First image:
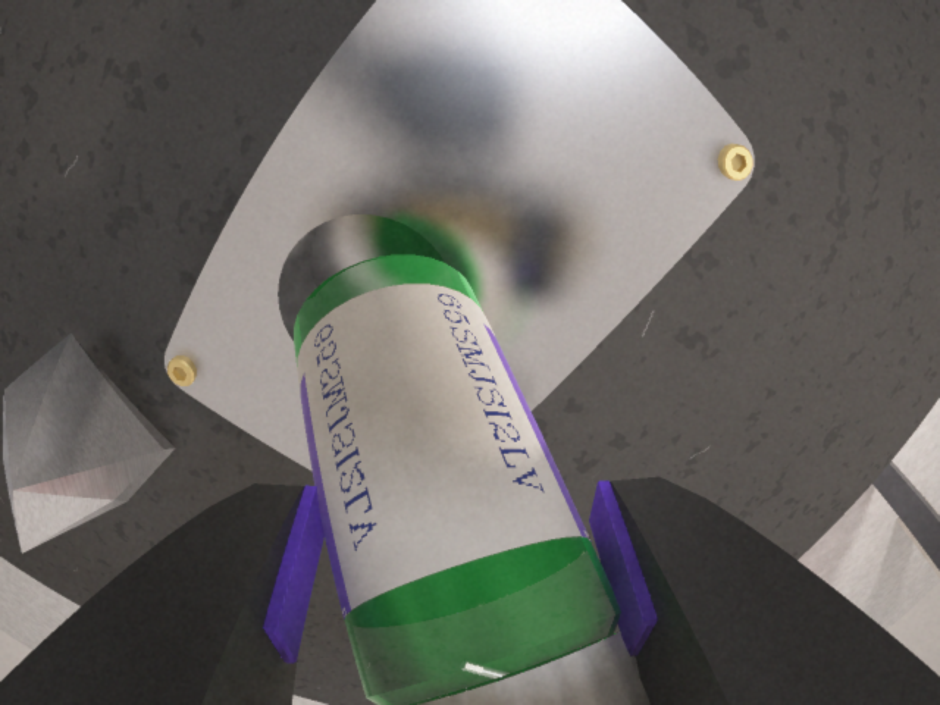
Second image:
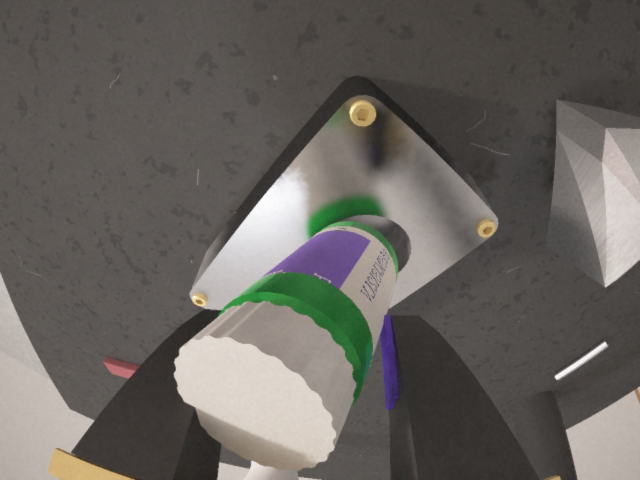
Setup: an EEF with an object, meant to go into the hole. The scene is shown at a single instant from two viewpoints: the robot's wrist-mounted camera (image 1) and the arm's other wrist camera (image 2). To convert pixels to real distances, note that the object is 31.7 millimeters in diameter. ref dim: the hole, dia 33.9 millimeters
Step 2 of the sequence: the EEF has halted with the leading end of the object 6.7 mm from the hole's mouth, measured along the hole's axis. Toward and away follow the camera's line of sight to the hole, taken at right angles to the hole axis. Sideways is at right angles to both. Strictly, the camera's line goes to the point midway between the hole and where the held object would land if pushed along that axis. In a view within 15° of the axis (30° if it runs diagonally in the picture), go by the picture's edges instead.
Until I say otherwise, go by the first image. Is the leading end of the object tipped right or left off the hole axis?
left
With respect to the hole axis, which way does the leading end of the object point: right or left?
left
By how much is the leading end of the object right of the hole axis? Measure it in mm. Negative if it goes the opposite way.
4
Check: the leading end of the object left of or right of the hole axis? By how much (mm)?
right, 4 mm
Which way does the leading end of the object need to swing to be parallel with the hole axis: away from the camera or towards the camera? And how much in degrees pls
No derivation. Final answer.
away, 15.0°
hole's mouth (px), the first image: [364, 304]
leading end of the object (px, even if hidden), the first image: [384, 321]
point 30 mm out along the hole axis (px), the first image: [328, 391]
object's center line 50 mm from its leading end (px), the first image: [479, 613]
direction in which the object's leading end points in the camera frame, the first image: [-0.32, -0.74, 0.59]
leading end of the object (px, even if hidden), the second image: [352, 265]
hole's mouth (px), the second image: [364, 253]
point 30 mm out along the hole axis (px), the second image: [370, 322]
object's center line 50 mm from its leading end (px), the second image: [294, 347]
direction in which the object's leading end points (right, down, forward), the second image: [0.32, -0.28, 0.91]
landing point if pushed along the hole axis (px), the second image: [351, 252]
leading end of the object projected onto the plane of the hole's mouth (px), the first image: [389, 306]
